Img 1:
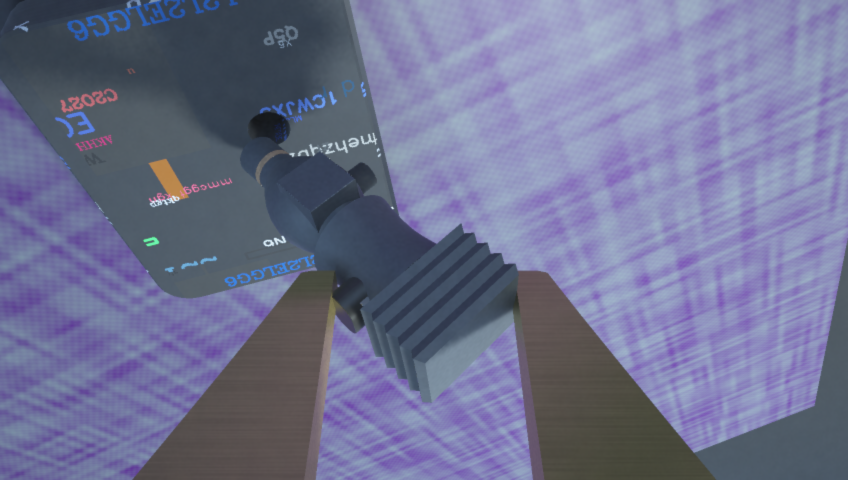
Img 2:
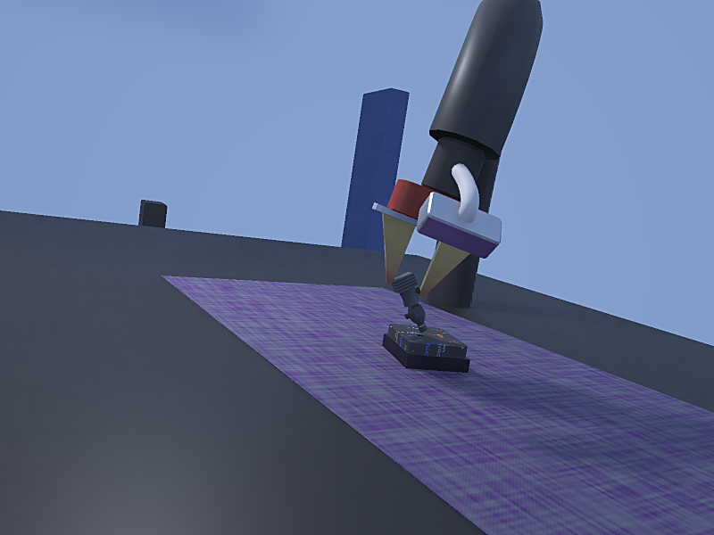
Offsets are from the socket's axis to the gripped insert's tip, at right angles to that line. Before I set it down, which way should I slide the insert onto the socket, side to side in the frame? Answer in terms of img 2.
Left

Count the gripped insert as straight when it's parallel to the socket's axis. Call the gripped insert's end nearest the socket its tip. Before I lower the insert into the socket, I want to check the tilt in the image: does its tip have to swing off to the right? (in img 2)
No

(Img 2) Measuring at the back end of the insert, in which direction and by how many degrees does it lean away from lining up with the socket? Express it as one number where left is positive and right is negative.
+31°

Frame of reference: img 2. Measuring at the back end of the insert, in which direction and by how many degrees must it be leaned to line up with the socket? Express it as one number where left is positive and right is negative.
-31°

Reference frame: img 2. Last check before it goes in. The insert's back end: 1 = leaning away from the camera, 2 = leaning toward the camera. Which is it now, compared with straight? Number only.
2

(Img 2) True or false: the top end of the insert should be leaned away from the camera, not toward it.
True

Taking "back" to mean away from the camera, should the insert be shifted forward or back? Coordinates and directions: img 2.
forward

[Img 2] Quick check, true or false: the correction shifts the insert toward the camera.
True
